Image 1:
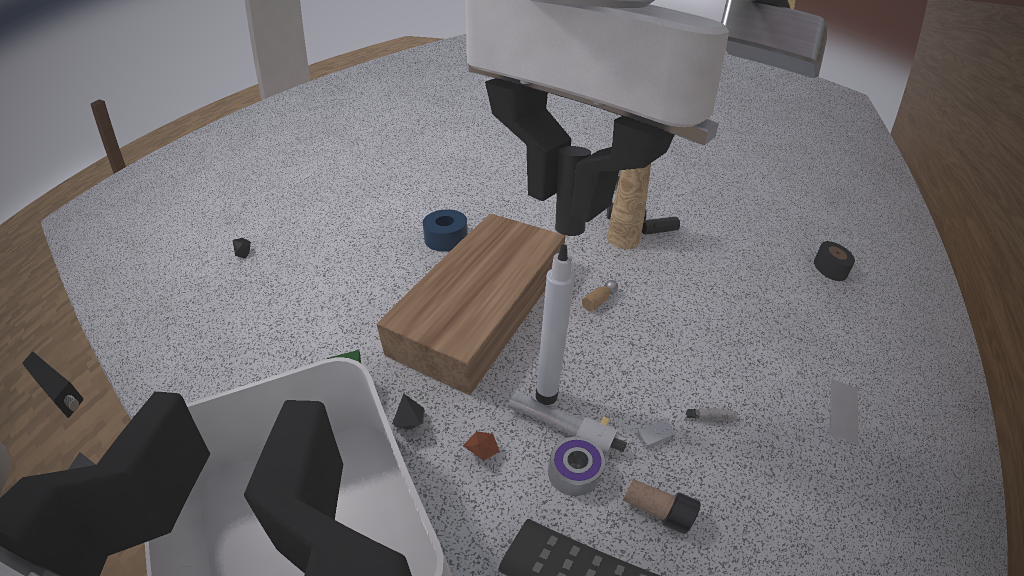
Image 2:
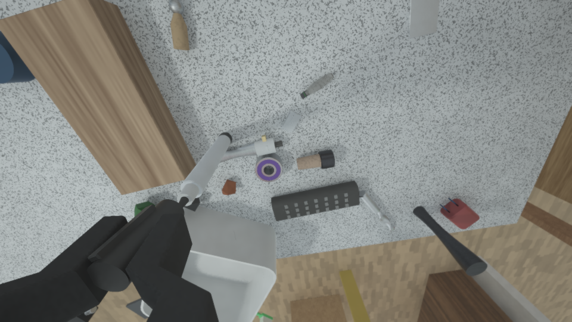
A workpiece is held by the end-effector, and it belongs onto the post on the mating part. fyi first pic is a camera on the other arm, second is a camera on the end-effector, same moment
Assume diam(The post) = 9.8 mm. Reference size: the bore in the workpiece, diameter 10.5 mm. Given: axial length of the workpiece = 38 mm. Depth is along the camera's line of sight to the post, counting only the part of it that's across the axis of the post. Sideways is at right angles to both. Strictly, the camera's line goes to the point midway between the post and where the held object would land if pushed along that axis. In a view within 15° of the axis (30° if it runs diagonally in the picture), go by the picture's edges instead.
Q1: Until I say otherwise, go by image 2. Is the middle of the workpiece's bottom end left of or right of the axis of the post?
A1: Left

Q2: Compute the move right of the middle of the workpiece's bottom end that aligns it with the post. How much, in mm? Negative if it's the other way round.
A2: 2.7

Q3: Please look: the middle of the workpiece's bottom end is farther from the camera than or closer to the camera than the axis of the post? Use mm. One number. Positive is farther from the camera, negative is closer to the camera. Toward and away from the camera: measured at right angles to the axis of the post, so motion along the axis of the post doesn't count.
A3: -3.1

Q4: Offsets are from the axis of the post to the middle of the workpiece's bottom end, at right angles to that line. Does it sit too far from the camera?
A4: No.
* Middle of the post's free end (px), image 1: (563, 246)
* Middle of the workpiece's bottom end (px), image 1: (570, 229)
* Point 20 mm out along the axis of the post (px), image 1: (567, 209)
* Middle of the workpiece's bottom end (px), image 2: (171, 210)
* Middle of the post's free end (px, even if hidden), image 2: (179, 207)
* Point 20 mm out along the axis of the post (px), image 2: (161, 234)
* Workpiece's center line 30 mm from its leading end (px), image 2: (126, 258)
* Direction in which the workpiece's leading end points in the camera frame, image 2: [0.03, -0.37, 0.93]
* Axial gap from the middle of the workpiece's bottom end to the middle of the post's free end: 7.4 mm
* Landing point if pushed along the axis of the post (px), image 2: (177, 201)
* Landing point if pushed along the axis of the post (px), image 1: (568, 242)

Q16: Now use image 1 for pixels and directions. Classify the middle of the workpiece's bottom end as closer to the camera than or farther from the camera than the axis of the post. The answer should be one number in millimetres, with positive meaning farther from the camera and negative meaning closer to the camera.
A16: 3.6

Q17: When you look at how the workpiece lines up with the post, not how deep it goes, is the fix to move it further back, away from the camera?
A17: No

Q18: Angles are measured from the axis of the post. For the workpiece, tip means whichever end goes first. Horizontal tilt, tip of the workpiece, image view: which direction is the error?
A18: Right
